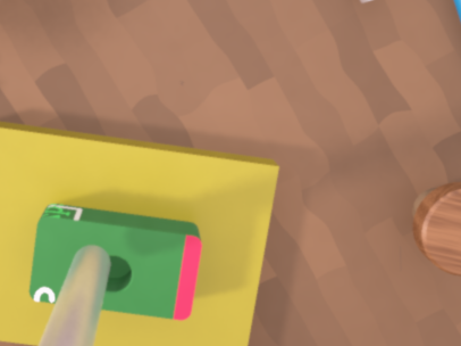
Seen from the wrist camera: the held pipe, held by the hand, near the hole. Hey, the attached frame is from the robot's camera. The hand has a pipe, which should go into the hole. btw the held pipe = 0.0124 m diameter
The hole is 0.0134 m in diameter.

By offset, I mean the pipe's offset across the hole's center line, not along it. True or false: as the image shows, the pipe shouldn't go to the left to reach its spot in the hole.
True
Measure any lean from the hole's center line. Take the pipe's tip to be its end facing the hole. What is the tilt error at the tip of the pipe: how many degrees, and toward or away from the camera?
4° away from the camera
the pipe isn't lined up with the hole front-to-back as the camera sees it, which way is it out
forward, toward the camera
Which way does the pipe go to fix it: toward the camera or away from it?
Away from the camera, 8 mm.
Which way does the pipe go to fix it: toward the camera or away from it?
Away from the camera, 8 mm.
